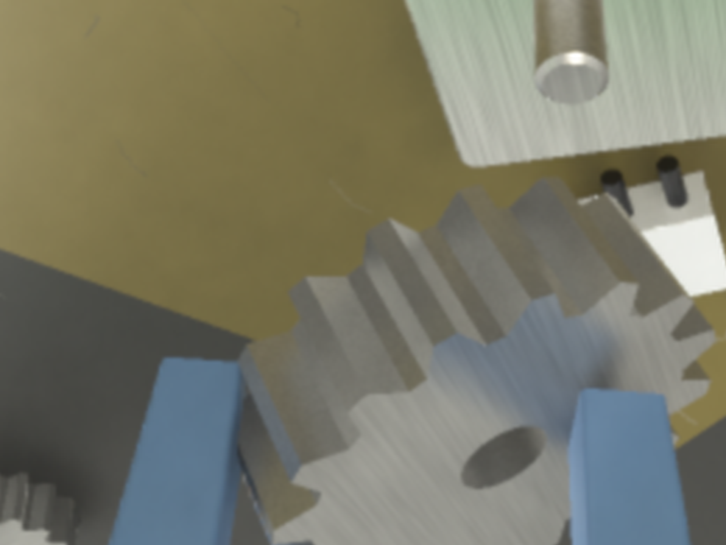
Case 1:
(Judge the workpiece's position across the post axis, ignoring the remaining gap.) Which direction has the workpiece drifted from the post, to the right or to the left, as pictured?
It has drifted to the left.
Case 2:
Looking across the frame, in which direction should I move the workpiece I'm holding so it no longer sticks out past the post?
To the right.
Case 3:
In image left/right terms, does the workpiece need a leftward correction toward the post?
No
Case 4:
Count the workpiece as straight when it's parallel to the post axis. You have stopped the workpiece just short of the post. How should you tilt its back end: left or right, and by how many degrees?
Left, 27.9°
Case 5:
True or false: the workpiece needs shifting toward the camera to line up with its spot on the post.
True
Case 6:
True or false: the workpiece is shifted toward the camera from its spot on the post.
False
